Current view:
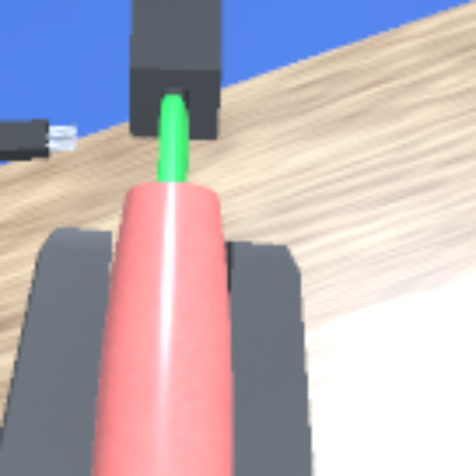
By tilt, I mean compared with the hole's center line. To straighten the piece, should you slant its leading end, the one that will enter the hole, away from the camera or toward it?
away
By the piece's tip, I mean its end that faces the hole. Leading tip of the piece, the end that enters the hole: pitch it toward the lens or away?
Away
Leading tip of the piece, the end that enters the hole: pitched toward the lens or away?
Toward the lens
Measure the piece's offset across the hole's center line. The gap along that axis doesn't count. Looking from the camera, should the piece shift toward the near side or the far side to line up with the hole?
Far side
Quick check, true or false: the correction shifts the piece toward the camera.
False
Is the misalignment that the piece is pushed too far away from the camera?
No
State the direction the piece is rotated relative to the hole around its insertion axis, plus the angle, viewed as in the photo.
counterclockwise, 10°
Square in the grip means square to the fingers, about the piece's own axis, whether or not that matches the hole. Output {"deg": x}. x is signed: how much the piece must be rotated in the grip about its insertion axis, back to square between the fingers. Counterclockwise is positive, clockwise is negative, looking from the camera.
{"deg": -19}
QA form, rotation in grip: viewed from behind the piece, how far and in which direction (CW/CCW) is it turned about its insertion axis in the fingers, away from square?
19° CCW
